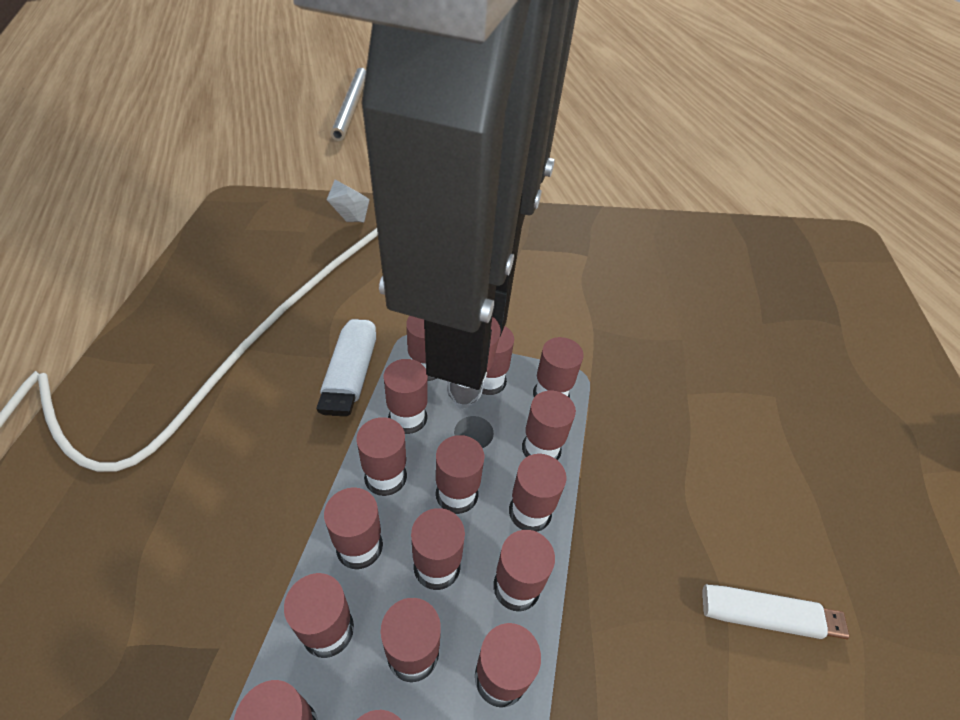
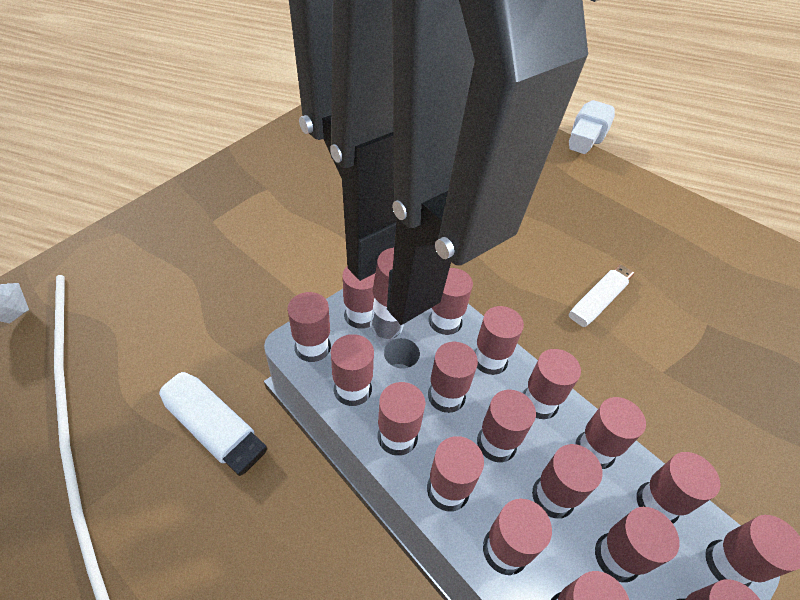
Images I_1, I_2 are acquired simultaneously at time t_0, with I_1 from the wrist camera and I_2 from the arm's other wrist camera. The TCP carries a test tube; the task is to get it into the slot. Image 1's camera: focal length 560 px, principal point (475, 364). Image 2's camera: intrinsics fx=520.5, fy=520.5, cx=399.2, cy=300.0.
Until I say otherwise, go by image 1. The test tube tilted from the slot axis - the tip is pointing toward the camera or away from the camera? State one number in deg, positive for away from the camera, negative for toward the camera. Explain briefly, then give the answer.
If it were straight, the test tube would be seen about 35° from end-on
It's seen about 32° from end-on
Its back end leans 35 - 32 = 3° toward the camera, so its tip points away from the camera
Answer: 3
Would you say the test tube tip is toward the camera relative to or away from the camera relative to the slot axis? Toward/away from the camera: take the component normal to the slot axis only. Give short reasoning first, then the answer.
Image 1: tip at (461, 405), slot at (474, 432)
Image 2: tip at (382, 342), slot at (401, 352)
Let g be the gap along the axis, d the offset away from image 1's camera, and s the offset to the right in image 1
s ≈ -5.1 mm
In image 1 it looks 8.4 mm out along the axis: 0.54 g + 0.84 d + 0.02 s = 8.4
In image 2 it looks -7.3 mm across the axis (right is positive): -0.84 d + 0.54 s = -7.3
Solving: g = 7.3 mm, d = 5.4 mm
Answer: away
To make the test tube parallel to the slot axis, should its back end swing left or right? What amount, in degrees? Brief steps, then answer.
Tip at (461, 405)
10 mm back along its center line: (464, 389)
If it were straight, that would be at (462, 388)
The difference has a component of 1.9 px right
At about 3.09 px/mm, that's 1.9 / 3.09 = 0.6 mm
Its back end leans asin(0.6 / 10) = 3° that way, so its tip points left
Answer: left, 3°
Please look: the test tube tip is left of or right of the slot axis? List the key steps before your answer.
Tip at (461, 405), slot at (474, 432)
Gap along the axis ≈ 7.2 mm
Pushed straight in, it lands at (460, 418)
Its miss has a component of 14.8 px left
Scale that way ≈ 2.9 px/mm
Offset = 14.8 / 2.9 = 5.1 mm
Answer: left
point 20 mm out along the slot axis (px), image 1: (477, 397)
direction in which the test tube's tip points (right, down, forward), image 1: [-0.12, 0.58, 0.81]
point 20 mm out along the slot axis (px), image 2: (405, 320)
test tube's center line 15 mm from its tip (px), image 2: (388, 317)
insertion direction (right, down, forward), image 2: [-0.06, 0.64, 0.77]
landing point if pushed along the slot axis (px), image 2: (381, 353)
